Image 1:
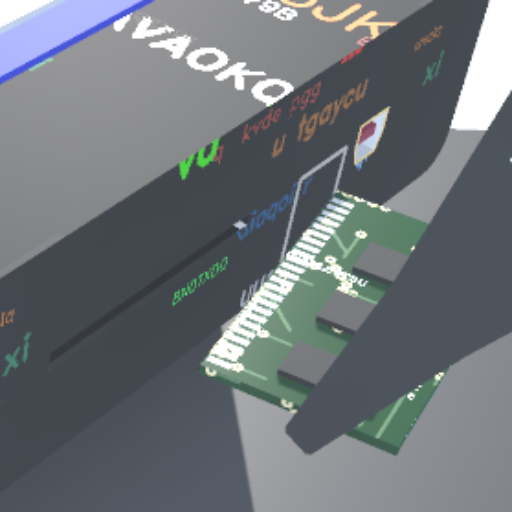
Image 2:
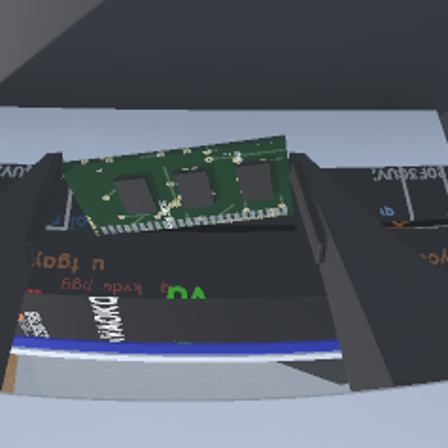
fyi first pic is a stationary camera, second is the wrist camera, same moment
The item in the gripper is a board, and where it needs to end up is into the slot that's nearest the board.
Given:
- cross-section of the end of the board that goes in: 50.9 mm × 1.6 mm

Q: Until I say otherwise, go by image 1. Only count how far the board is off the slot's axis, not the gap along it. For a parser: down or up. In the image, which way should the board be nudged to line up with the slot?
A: down
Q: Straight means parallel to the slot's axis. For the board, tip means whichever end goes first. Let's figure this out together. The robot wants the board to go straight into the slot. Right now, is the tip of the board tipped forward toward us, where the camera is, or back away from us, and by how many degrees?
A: Forward toward us, 9 degrees.
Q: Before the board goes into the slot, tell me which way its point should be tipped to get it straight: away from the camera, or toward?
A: Away
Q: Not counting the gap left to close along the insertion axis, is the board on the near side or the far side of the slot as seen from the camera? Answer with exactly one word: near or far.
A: near
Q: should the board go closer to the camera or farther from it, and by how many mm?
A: farther from the camera, 3.0 mm
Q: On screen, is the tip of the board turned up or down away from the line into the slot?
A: down
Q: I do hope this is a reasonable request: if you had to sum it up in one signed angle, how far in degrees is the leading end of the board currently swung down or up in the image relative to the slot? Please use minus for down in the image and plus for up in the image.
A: -7°
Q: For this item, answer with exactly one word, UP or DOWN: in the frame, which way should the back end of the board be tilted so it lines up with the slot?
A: DOWN
